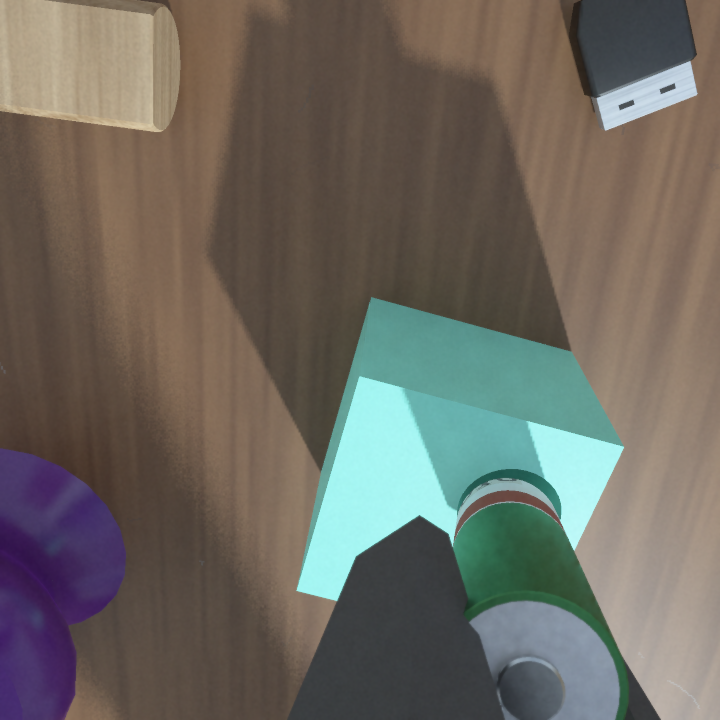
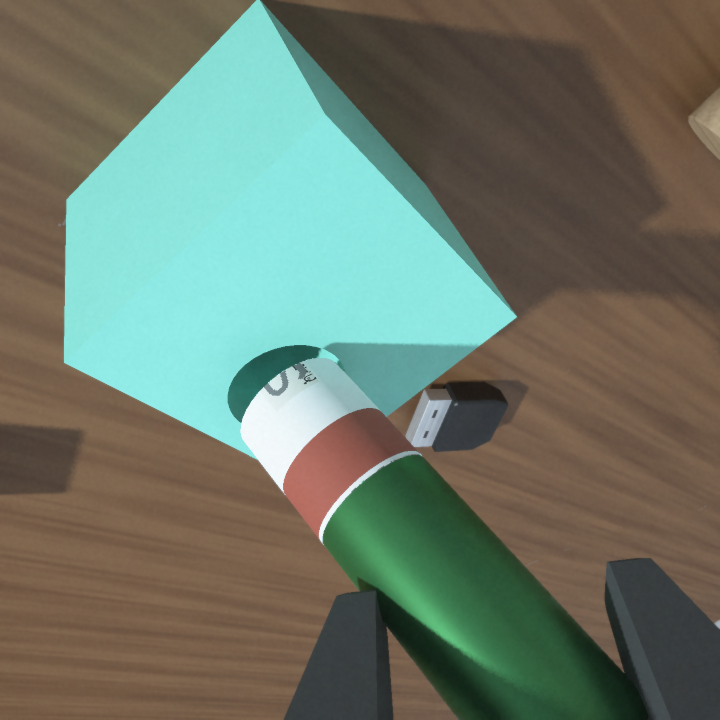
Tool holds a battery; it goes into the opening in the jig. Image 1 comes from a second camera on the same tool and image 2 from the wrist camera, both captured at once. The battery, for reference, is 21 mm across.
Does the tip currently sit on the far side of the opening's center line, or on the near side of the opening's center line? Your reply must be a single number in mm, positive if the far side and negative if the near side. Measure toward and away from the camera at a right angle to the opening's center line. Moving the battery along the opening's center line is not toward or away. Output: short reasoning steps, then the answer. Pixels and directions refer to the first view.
The first view: tip at (507, 528), opening at (508, 513)
The second view: tip at (291, 402), opening at (288, 391)
Let g be the gap along the axis, d the offset away from the first view's camera, and s the offset to the right in the first view
s ≈ -1.0 mm
In the first view it looks 2.9 mm out along the axis: 0.59 g + 0.81 d = 2.9
In the second view it looks 2.1 mm out along the axis: 0.72 g - 0.34 d + 0.6 s = 2.1
Solving: g = 4.0 mm, d = 0.6 mm
Answer: 0.6

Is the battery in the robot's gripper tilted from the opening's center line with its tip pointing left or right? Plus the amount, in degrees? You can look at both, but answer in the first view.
1 degree right

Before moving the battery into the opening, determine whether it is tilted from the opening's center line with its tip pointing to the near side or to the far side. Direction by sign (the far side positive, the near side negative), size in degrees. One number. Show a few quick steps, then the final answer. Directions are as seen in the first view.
If it were straight, the battery would be seen about 37° from end-on
It's seen about 14° from end-on
Its tail end leans 37 - 14 = 23° to the near side, so its tip points to the far side
Answer: 23
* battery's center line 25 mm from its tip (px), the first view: (512, 564)
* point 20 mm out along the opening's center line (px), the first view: (523, 576)
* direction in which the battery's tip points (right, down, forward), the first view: [0.17, -0.02, 0.99]
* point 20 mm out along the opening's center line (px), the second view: (314, 477)
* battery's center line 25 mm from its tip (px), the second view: (379, 507)
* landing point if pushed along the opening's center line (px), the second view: (286, 386)
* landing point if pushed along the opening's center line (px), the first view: (504, 516)
